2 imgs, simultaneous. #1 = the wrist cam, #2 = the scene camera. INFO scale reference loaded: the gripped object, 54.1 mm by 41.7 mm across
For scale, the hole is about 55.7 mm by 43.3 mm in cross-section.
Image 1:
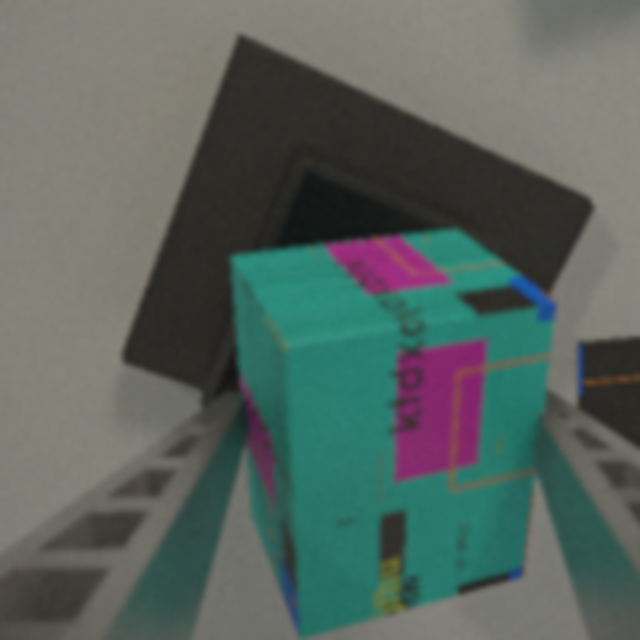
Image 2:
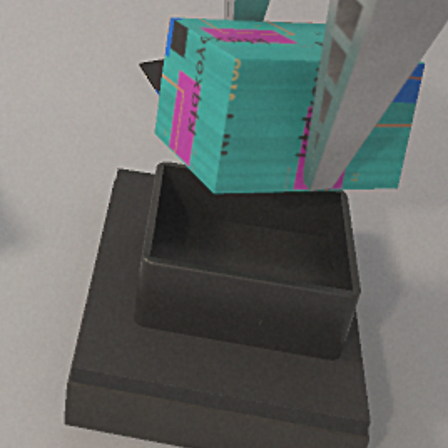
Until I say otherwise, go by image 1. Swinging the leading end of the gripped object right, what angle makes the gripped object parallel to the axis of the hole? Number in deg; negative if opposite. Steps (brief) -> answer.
Leading end at [349, 376]
30 mm back along its center line: [410, 461]
If it were straight, that would be at [366, 450]
The difference has a component of 40.9 px right
At about 6.29 px/mm, that's 40.9 / 6.29 = 6.5 mm
Its back end leans asin(6.5 / 30) = 13° that way, so its leading end points left
So: 13

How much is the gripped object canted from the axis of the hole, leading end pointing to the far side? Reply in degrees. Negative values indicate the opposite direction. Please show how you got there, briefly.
Leading end at [349, 376]
30 mm back along its center line: [410, 461]
If it were straight, that would be at [366, 450]
The difference has a component of 25.0 px to the far side
At about 5.51 px/mm, that's 25.0 / 5.51 = 4.5 mm
Its back end leans asin(4.5 / 30) = 9° that way, so its leading end points to the near side
So: -9

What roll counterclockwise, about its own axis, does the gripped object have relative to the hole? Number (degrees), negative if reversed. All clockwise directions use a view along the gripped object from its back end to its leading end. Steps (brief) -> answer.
Across its leading end, its midline runs from [241, 395] to [448, 359]
Matched to the hole, that would run from [248, 350] to [437, 399]
So it's rolled about 25° counterclockwise
So: 25

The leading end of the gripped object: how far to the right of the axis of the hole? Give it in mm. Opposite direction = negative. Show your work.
Leading end at [349, 376], hole at [349, 329]
Gap along the axis ≈ 24.5 mm
Pushed straight in, it lands at [339, 332]
Its miss has a component of 10.4 px left
Scale that way ≈ 4.61 px/mm
Offset = 10.4 / 4.61 = 2.3 mm
So: -2.3
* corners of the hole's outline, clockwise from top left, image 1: [306, 170], [493, 250], [387, 465], [209, 405]
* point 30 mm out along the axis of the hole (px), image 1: [363, 383]
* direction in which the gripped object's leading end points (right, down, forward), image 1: [-0.37, -0.44, 0.82]
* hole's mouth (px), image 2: [250, 222]
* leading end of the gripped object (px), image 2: [270, 160]
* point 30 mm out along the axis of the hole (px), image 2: [268, 139]
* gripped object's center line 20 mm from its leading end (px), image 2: [282, 92]
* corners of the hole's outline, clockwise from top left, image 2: [164, 164], [340, 192], [353, 291], [149, 256]
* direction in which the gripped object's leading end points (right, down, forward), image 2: [-0.10, 0.96, 0.27]
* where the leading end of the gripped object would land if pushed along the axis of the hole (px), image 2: [256, 227]

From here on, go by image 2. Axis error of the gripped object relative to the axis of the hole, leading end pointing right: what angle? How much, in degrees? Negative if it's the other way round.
2

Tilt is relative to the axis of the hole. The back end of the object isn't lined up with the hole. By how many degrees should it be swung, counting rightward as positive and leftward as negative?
+2°

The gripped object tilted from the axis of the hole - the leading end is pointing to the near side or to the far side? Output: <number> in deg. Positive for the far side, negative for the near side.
-15

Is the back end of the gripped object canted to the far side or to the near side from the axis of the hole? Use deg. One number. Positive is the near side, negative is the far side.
-15
